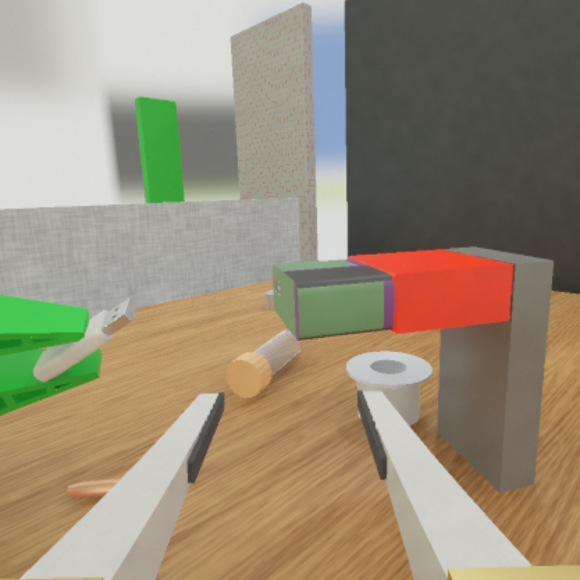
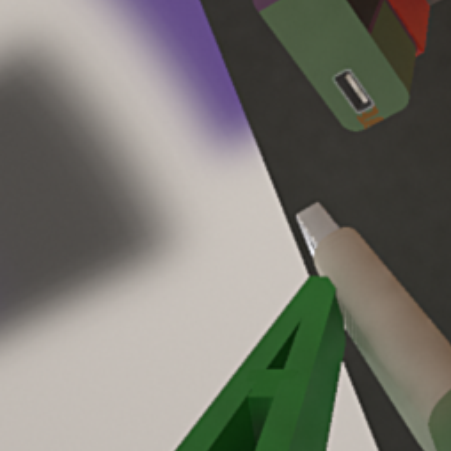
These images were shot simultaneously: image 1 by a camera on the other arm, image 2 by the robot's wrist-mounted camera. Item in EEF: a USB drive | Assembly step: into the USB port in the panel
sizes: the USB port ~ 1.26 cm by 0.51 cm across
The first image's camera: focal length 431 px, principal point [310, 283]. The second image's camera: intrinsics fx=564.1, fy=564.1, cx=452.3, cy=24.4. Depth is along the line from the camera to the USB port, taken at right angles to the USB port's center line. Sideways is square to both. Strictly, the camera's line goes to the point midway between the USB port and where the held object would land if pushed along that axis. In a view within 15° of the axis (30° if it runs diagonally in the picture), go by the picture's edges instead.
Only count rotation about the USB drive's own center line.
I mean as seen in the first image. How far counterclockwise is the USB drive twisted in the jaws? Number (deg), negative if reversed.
-14
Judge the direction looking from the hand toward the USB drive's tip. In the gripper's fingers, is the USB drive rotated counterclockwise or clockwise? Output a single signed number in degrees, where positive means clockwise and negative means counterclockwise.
-14
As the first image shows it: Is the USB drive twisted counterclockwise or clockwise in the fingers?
clockwise
